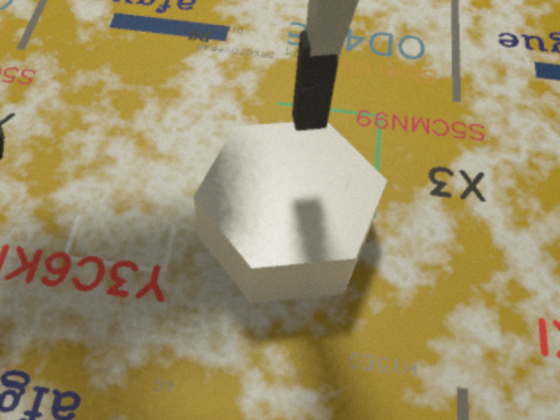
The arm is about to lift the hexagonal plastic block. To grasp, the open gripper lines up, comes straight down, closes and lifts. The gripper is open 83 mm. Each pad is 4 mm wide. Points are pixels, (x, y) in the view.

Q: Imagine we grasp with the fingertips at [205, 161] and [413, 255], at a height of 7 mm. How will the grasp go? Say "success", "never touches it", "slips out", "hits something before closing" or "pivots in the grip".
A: success
